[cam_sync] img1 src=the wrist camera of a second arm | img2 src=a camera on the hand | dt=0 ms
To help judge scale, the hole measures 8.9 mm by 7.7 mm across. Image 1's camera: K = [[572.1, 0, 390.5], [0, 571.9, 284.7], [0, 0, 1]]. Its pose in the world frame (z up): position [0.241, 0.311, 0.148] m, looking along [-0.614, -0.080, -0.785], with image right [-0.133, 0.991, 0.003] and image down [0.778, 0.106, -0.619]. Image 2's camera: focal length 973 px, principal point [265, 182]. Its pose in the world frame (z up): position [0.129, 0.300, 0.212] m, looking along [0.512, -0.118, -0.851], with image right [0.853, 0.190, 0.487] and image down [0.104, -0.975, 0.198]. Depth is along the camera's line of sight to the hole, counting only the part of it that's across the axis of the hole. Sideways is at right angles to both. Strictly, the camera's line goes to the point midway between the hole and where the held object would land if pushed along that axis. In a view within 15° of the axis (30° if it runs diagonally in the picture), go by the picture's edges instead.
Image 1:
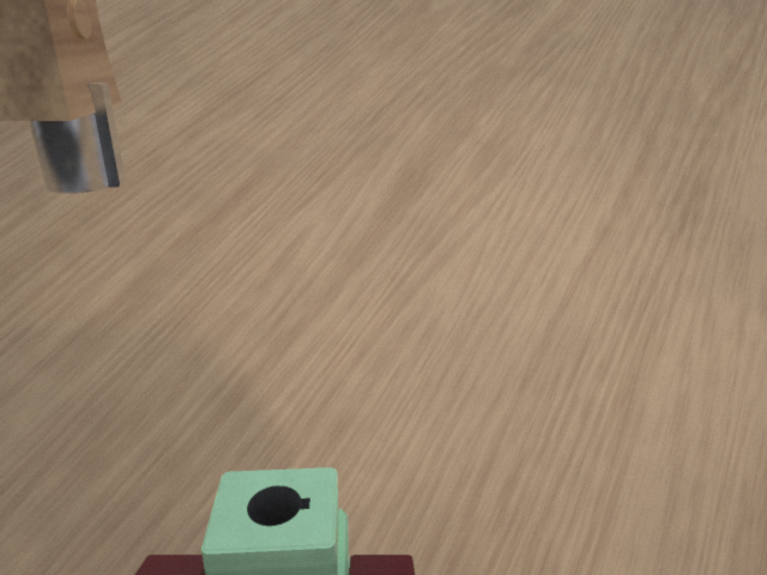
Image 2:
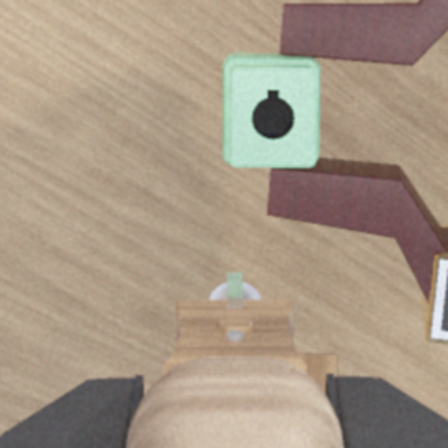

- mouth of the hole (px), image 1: [274, 505]
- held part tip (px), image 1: [80, 185]
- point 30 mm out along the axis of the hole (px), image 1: [256, 319]
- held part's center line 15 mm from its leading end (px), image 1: [51, 50]
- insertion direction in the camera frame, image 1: [-0.01, 0.91, 0.41]
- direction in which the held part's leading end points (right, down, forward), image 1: [-0.01, 0.91, 0.41]
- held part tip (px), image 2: [235, 307]
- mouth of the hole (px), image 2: [273, 118]
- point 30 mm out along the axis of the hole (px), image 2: [281, 141]
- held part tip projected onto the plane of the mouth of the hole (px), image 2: [235, 230]
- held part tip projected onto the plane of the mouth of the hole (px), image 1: [143, 477]
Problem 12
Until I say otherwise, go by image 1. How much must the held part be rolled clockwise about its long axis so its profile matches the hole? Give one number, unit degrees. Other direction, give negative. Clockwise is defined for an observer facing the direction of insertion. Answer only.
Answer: 0
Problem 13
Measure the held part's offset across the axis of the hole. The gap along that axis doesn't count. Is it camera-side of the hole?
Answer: No.
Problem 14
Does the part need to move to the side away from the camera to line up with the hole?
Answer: No
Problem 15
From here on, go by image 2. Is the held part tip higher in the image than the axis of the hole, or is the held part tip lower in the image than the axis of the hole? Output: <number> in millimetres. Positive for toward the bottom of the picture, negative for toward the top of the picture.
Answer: +20
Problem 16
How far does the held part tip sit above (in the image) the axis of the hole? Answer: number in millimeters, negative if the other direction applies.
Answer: -20
